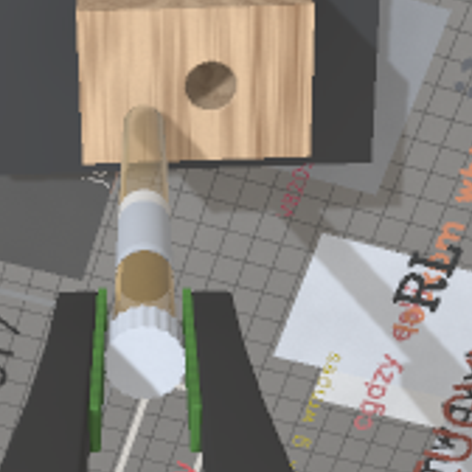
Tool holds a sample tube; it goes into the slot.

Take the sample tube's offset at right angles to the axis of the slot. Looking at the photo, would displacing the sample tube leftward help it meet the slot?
No
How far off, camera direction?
4.9 mm too far from the camera.
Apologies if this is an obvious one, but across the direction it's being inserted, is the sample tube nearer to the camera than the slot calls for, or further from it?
further
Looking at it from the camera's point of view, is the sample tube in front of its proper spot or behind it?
behind
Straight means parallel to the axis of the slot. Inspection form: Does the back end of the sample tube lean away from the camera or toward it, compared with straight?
The back end leans 3° toward the camera.
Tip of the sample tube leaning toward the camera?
No
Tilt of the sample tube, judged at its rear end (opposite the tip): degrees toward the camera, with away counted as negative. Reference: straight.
3°
